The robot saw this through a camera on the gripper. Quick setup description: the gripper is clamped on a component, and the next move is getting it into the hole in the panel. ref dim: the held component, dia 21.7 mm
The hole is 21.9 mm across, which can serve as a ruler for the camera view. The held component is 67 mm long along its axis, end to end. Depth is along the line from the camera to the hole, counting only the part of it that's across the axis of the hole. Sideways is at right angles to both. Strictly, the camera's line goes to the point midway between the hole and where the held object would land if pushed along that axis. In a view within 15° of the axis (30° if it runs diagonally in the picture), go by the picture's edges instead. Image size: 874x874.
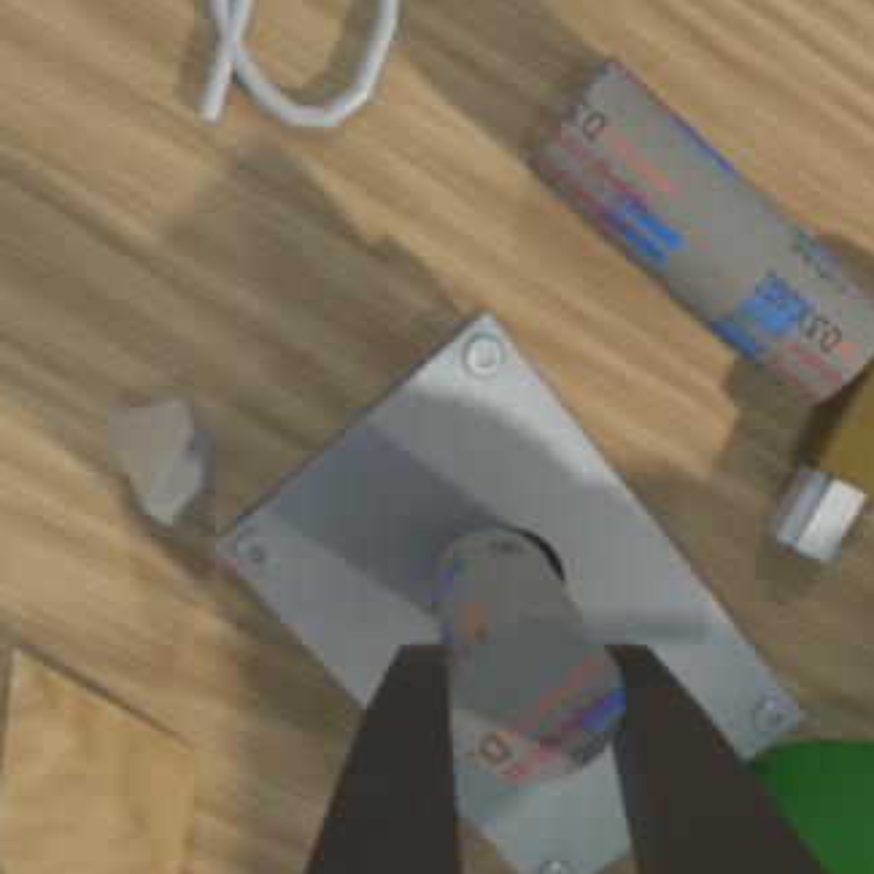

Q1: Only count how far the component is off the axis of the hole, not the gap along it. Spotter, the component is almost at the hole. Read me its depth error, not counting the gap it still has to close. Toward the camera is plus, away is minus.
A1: +1 mm
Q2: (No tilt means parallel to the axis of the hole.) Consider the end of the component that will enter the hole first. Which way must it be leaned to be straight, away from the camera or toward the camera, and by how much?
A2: Toward the camera, 3°
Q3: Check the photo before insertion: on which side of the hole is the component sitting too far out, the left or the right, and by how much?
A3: The left, 2 mm
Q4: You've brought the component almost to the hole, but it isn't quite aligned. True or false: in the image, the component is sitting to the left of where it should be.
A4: True
